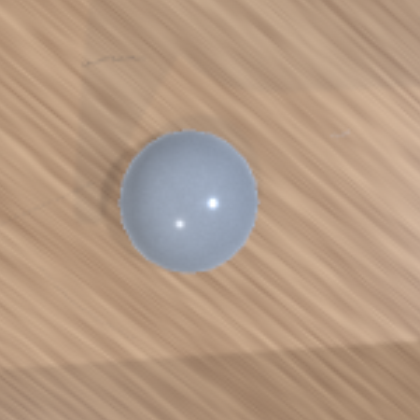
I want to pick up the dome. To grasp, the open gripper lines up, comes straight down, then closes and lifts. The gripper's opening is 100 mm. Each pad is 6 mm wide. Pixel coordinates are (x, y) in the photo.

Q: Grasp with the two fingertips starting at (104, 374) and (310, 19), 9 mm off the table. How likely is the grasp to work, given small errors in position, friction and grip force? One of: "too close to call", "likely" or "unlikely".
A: too close to call
